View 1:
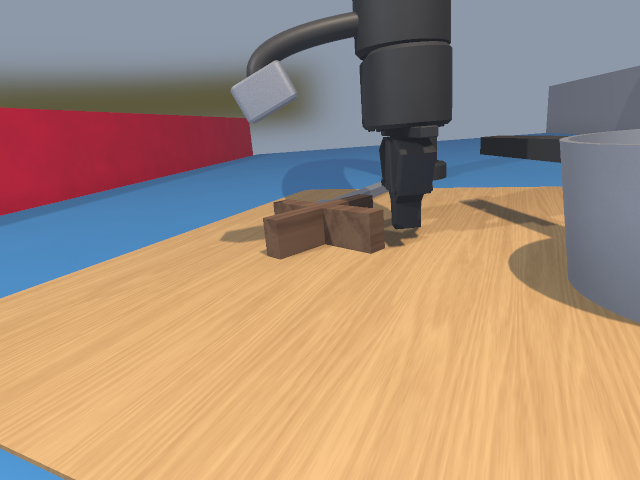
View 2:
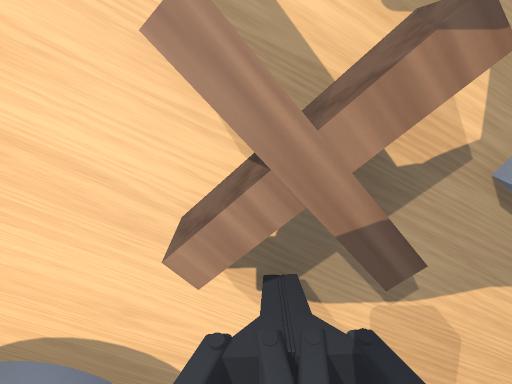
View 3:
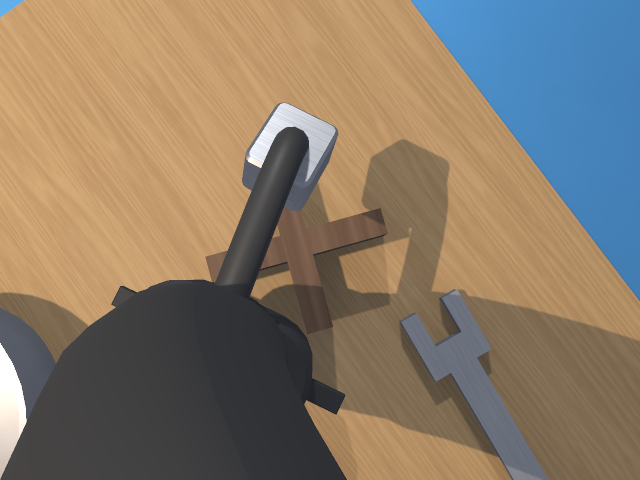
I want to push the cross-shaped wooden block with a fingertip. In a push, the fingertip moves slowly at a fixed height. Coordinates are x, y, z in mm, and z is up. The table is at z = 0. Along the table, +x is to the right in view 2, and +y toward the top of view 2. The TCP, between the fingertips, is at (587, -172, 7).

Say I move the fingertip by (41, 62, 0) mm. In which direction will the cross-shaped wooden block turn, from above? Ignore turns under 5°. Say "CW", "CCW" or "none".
CCW

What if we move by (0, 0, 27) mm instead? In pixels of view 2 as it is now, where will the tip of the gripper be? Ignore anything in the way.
(288, 356)
